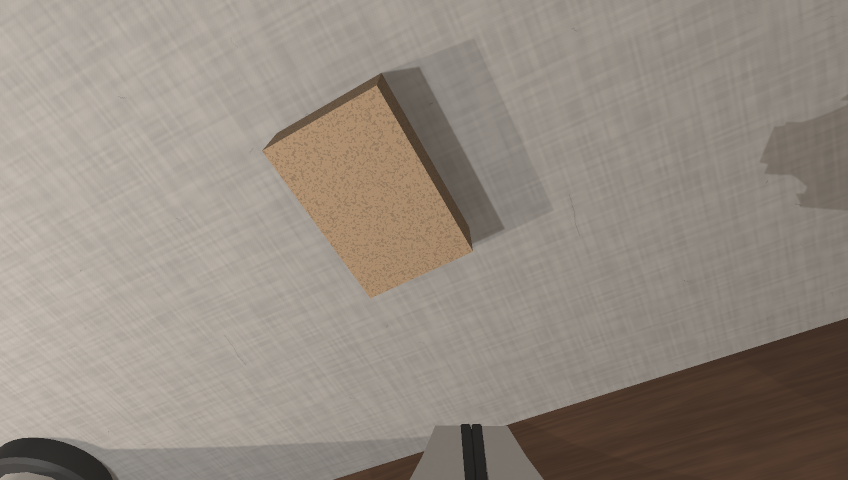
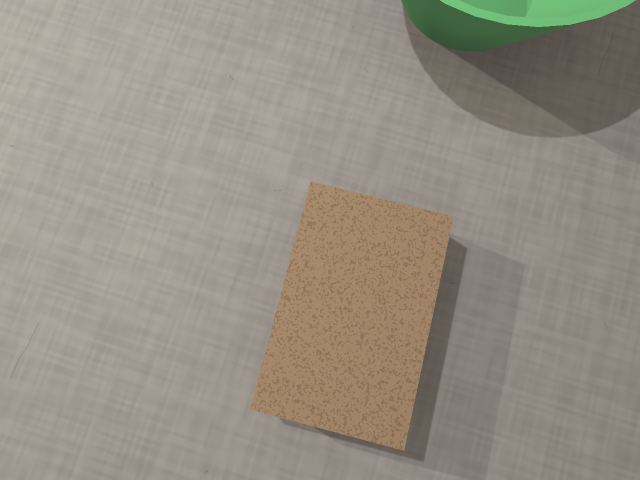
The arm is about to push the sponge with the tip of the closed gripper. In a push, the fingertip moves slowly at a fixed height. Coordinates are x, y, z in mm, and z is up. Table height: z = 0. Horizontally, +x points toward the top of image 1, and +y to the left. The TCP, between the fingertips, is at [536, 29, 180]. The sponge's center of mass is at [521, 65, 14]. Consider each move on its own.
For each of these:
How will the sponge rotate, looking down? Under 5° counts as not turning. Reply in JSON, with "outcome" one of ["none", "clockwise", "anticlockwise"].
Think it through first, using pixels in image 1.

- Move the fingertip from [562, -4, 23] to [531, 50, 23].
Center of mass: [375, 192]
Path: [518, 119] to [402, 183]
Looking along the push, its line passes 1 mm right of the center of mass.
That leaves almost no lever to turn it.
Answer: {"outcome": "none"}

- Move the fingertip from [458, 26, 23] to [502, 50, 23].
Center of mass: [375, 192]
Path: [448, 301] to [404, 234]
Looking along the push, its line passes 4 mm right of the center of mass.
That leaves almost no lever to turn it.
Answer: {"outcome": "none"}
